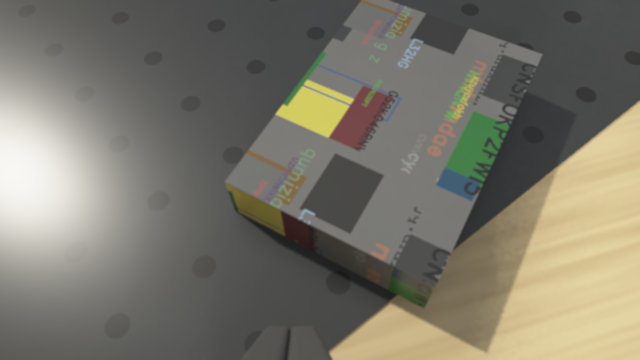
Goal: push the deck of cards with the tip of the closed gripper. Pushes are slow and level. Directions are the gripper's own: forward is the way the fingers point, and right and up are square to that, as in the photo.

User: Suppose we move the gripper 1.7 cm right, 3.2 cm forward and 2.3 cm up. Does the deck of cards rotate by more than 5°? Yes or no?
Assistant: No

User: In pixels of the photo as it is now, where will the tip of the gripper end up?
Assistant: [350, 210]

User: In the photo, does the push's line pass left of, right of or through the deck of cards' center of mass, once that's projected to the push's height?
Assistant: Through it
